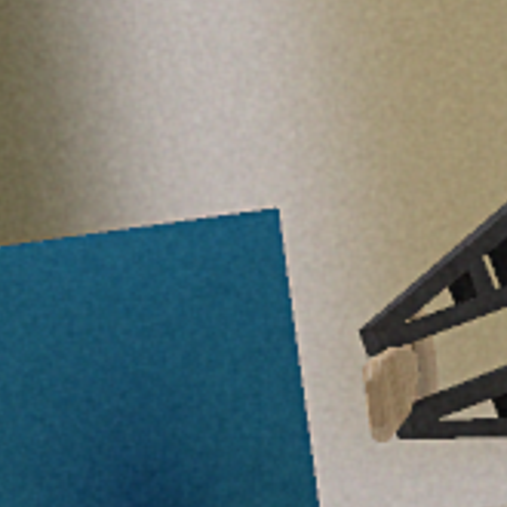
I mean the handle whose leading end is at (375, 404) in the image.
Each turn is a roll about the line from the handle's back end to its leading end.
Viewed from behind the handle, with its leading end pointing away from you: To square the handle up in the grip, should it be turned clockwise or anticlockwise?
clockwise
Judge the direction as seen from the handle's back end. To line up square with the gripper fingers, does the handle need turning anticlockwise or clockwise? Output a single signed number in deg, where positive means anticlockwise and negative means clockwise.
-13.0
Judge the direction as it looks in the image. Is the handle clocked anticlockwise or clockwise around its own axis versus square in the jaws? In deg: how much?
clockwise, 13.0°
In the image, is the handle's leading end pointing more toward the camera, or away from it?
toward
